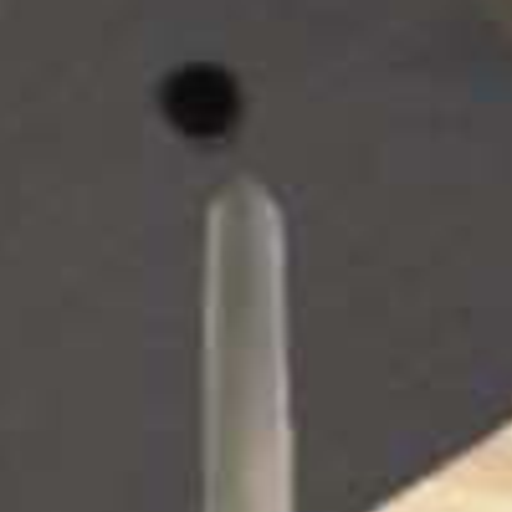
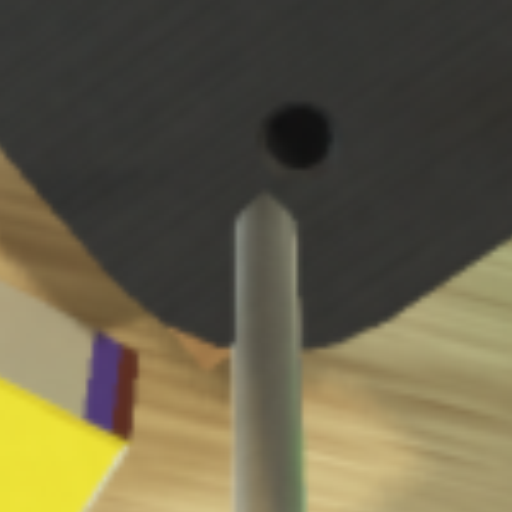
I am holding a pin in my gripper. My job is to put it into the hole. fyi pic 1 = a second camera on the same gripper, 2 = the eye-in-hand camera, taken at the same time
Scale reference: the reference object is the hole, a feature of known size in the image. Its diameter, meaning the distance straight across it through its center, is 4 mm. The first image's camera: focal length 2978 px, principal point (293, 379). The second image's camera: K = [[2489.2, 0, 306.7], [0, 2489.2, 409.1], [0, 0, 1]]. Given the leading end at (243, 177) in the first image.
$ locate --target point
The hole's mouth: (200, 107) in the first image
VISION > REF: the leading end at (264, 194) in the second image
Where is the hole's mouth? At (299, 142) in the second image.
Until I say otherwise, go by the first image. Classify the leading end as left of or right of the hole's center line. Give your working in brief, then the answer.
Leading end at (243, 177), hole at (200, 107)
Gap along the axis ≈ 8.4 mm
Pushed straight in, it lands at (241, 109)
Its miss has a component of 41.2 px right
Scale that way ≈ 19.52 px/mm
Offset = 41.2 / 19.52 = 2.1 mm
=> right
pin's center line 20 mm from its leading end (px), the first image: (246, 369)
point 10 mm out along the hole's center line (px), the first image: (200, 189)
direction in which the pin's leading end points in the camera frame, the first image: [-0.02, -0.47, 0.88]
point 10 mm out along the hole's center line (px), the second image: (301, 206)
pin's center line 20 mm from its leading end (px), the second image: (267, 350)
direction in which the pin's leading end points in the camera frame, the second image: [-0.02, -0.47, 0.88]
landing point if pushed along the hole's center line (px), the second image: (264, 140)
